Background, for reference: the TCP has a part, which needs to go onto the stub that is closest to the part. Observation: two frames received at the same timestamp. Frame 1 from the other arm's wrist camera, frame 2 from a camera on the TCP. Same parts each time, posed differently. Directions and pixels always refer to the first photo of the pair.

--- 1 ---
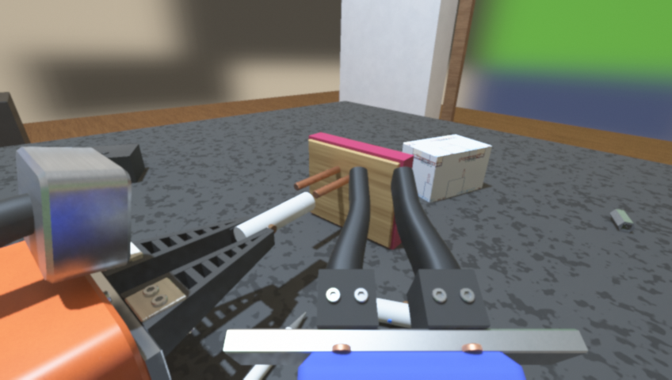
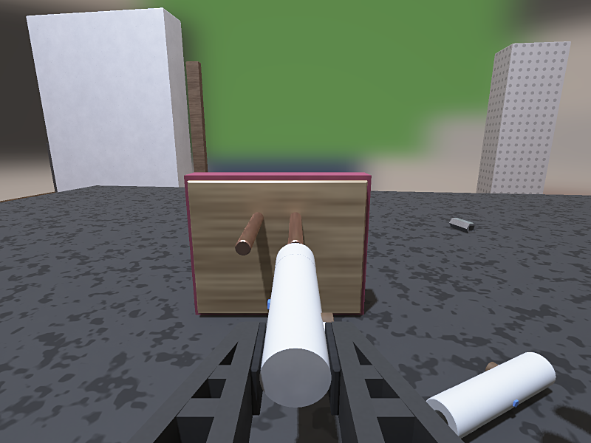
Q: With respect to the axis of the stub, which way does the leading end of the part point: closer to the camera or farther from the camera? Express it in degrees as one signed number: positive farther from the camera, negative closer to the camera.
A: -1

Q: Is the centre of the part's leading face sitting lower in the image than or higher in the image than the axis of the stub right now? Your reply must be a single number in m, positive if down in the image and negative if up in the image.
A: 0.0019

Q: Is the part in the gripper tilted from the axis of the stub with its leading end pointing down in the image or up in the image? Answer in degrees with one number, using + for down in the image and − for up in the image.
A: -2
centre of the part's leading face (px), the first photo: (308, 201)
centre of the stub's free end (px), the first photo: (315, 194)
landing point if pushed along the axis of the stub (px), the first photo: (315, 197)

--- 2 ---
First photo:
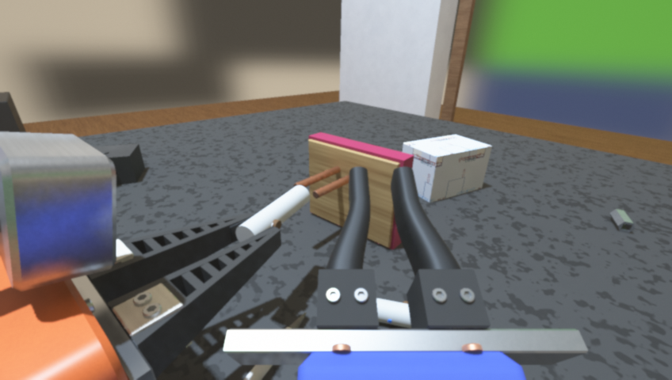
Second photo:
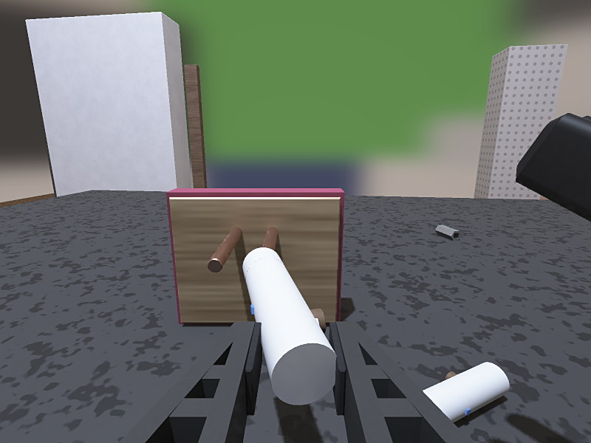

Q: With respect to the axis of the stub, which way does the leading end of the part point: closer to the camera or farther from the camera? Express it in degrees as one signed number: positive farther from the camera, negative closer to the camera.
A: 12

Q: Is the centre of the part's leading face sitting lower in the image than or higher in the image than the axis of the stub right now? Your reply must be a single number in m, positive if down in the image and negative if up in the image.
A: -0.0043

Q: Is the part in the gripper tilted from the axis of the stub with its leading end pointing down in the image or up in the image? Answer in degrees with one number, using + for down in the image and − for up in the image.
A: -8
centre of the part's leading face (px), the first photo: (301, 194)
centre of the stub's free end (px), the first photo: (315, 194)
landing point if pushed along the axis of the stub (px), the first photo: (316, 187)

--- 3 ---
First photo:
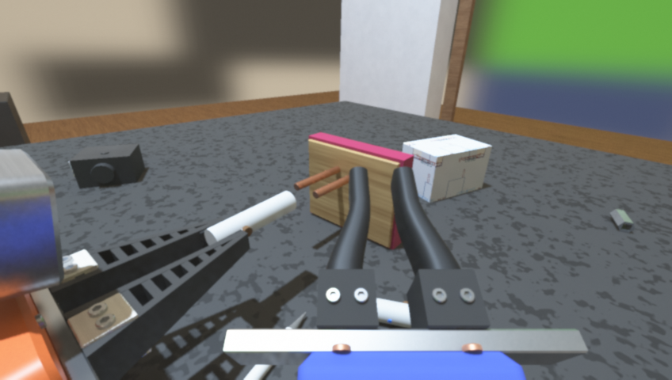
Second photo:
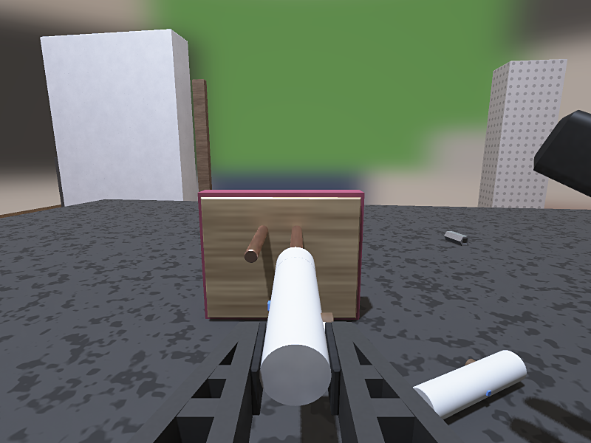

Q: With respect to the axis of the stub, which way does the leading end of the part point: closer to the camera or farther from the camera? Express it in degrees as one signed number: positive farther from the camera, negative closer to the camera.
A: -1

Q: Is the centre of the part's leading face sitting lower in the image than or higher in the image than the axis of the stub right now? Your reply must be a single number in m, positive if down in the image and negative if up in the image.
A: -0.0039

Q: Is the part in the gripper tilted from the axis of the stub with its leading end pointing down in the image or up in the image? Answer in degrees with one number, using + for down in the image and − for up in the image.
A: -2
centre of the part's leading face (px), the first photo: (289, 200)
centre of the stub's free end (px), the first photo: (315, 194)
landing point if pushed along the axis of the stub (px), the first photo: (314, 188)

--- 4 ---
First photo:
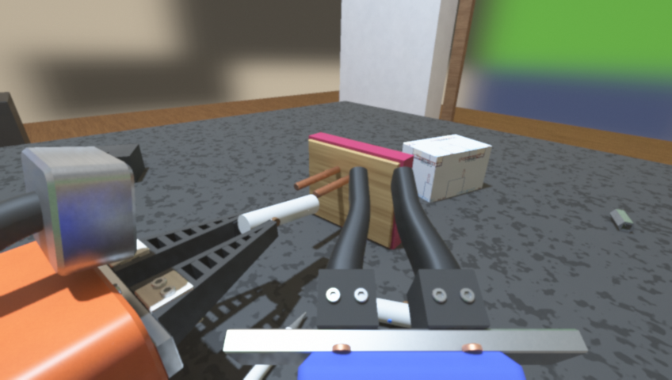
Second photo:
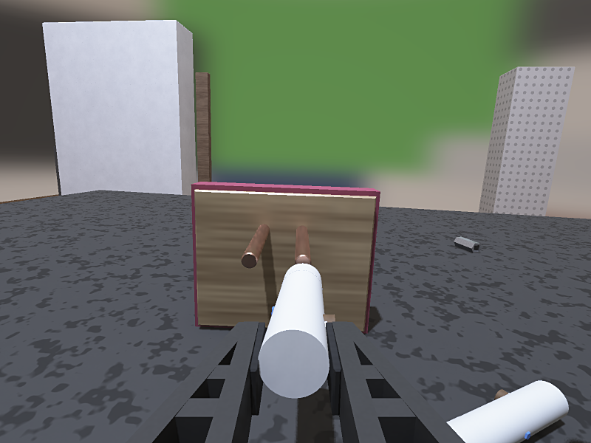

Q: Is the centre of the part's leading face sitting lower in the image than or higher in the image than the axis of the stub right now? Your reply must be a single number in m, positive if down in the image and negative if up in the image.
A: 0.0050

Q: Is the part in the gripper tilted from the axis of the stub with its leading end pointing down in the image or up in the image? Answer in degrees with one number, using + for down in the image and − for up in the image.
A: 7
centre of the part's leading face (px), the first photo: (312, 203)
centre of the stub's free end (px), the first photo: (315, 194)
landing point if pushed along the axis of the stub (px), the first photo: (315, 202)
